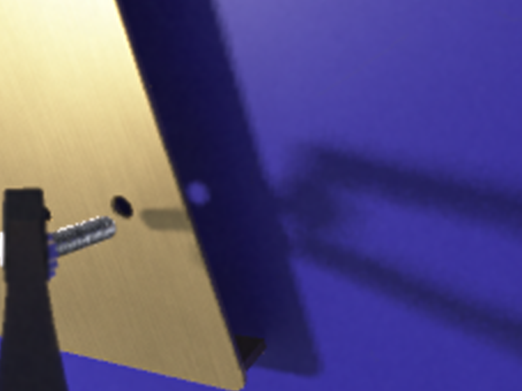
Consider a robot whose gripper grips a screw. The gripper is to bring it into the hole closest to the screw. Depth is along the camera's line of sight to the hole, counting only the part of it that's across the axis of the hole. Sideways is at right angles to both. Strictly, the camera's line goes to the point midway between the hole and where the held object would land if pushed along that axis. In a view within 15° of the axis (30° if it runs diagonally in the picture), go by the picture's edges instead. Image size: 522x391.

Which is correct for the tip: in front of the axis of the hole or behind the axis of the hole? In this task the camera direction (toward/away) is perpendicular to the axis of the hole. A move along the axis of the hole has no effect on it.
in front

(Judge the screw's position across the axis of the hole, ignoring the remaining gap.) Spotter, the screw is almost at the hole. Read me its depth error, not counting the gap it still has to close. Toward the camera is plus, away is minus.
+1.8 mm

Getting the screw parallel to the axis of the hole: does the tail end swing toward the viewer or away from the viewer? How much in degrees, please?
away, 12°

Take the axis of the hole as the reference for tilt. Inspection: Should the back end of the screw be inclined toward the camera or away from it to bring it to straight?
The back end should be inclined 12° away from the camera.

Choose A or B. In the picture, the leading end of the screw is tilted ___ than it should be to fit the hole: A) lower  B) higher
A

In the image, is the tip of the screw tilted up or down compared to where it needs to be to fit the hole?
down
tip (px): (107, 227)
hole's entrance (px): (121, 208)
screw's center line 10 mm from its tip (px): (81, 235)
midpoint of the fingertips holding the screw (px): (25, 244)
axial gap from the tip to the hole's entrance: 8.9 mm
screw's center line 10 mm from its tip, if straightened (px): (80, 246)
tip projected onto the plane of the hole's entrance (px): (129, 211)
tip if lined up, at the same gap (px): (99, 223)
